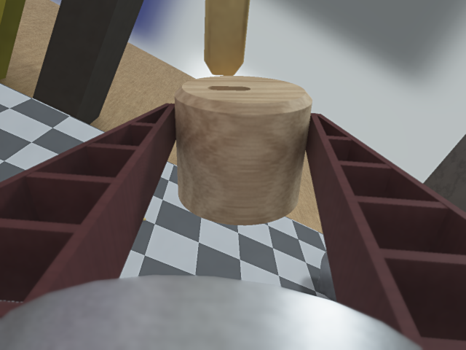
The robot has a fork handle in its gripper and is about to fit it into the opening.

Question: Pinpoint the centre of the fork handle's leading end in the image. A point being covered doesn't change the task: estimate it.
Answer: (223, 73)
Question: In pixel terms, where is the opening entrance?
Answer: (229, 88)
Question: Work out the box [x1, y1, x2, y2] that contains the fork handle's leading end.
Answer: [211, 71, 234, 75]
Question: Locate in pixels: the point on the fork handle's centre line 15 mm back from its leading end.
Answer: (226, 22)
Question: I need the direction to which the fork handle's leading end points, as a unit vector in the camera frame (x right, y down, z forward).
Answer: [-0.08, 0.75, 0.66]
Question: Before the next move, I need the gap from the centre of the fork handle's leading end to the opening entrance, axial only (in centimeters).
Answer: 0.6 cm
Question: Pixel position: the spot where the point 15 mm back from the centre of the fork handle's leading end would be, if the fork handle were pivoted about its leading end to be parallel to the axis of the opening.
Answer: (224, 19)
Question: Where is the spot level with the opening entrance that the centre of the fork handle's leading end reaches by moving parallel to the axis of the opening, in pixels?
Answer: (222, 92)
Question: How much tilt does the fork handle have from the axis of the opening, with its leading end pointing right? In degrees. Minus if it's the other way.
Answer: -2
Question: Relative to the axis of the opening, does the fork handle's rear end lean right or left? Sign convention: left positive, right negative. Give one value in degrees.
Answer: -2
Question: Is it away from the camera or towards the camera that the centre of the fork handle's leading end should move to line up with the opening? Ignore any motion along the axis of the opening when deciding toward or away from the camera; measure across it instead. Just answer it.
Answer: away
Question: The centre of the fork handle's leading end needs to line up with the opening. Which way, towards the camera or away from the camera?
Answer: away
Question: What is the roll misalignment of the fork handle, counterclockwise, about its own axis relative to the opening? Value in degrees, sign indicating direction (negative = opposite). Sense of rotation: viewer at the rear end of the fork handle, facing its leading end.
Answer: 0
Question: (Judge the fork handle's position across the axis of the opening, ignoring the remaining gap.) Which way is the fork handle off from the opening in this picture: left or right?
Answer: left
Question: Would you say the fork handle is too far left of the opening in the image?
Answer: Yes
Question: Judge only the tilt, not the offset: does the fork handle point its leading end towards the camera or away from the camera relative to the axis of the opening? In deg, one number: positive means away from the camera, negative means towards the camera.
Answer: 15
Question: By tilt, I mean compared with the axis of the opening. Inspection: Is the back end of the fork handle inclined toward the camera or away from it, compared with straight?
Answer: The back end is inclined 15° toward the camera.
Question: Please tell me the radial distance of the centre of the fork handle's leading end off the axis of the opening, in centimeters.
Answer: 0.6 cm
